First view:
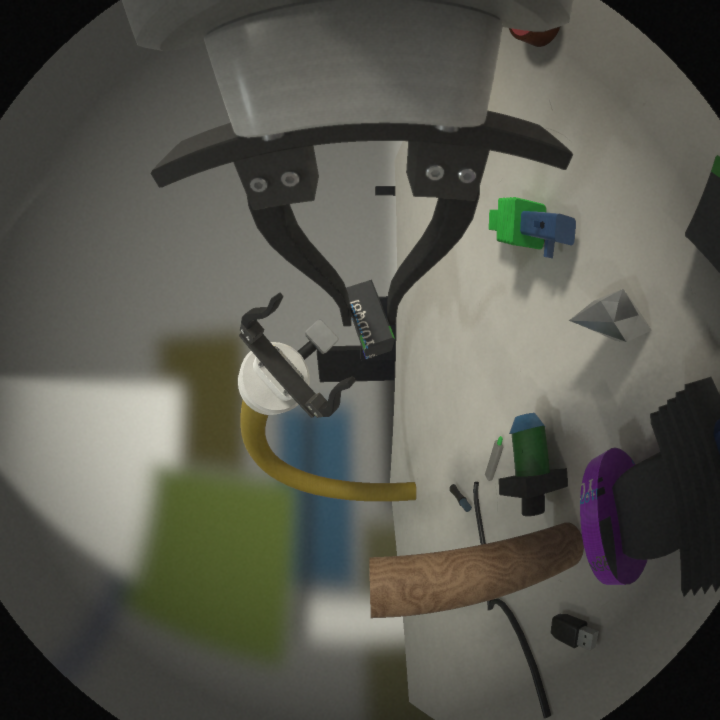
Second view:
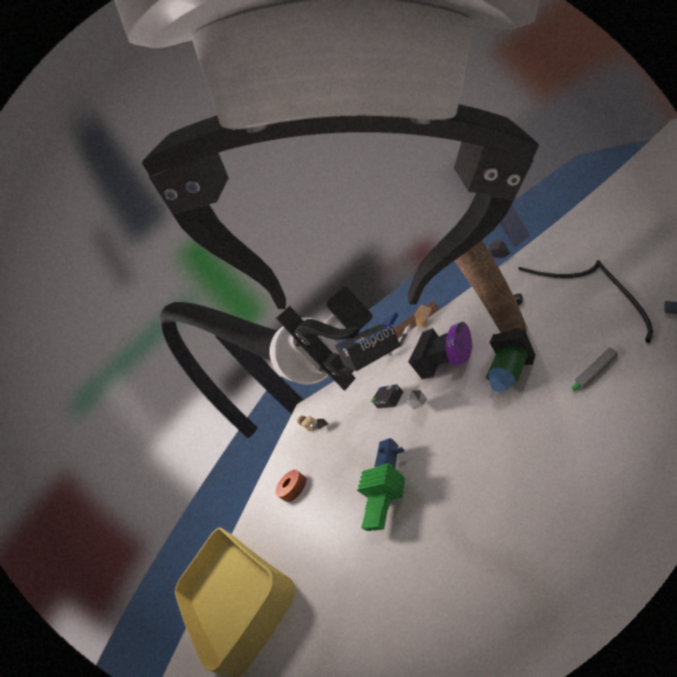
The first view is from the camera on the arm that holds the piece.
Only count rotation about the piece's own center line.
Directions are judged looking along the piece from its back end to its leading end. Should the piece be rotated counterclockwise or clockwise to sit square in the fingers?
clockwise

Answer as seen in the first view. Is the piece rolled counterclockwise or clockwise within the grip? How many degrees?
counterclockwise, 17°
